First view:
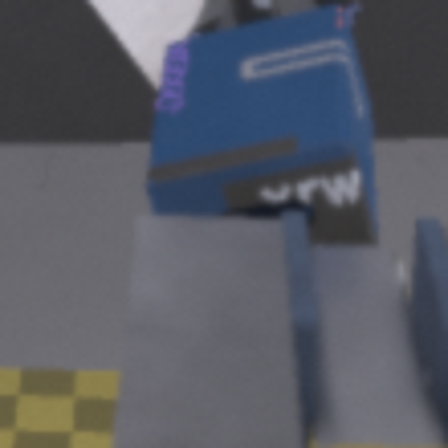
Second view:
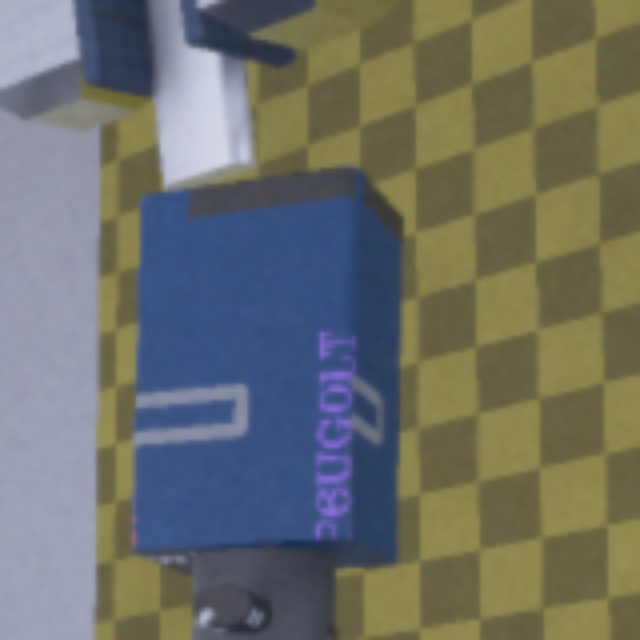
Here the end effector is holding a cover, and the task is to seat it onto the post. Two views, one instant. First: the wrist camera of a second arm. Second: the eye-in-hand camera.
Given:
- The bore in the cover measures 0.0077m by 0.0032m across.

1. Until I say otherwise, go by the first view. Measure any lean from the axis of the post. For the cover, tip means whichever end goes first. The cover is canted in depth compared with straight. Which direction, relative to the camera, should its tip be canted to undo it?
Toward the camera

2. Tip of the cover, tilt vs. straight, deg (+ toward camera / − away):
-10°

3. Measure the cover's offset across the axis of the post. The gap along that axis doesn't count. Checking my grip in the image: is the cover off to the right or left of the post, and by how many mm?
Left, 5.7 mm

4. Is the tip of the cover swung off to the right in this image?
No.

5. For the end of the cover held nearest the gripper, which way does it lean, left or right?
right

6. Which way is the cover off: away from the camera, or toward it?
toward

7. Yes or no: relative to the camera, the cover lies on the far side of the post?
No

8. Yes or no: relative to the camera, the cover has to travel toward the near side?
No
